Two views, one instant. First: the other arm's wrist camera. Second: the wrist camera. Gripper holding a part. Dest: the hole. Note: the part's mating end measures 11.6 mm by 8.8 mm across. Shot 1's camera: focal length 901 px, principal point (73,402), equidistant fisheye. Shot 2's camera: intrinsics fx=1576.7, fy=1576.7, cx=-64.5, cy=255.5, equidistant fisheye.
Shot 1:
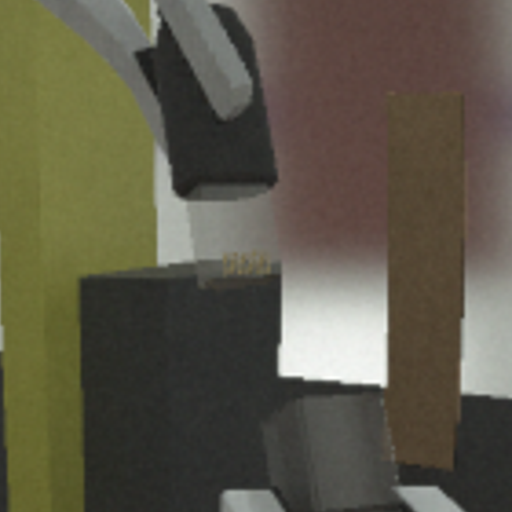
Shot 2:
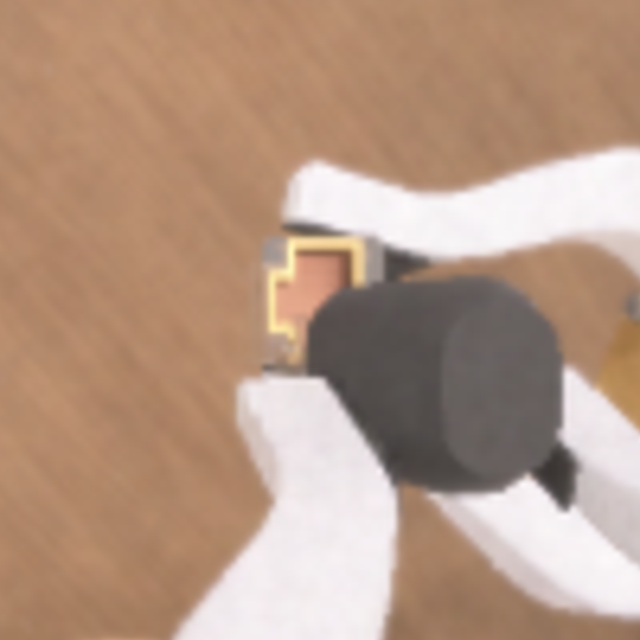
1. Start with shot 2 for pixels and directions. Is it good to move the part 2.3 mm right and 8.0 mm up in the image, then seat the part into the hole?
No. Swing the part's tail end 12 deg left, pivoting on its tip. Then make that move, and push it straight in.
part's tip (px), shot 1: (240,282)
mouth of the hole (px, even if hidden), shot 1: (320,409)
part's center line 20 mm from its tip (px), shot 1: (222,159)
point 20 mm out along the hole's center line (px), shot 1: (295,284)
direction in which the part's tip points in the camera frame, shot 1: [0.11, 0.99, -0.08]
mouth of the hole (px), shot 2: (325,299)
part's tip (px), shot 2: (323,370)
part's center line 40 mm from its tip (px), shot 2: (473,386)
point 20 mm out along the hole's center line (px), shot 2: (343,291)
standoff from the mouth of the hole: 21.6 mm
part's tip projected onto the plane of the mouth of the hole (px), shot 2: (306,370)
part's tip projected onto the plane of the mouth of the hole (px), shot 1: (265,417)

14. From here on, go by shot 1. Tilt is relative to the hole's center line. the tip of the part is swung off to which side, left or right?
left

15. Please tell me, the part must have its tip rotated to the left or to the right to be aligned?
To the right.

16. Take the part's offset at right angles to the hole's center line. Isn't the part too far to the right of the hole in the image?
No

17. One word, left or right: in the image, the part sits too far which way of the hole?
left

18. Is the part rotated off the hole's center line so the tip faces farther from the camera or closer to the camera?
farther
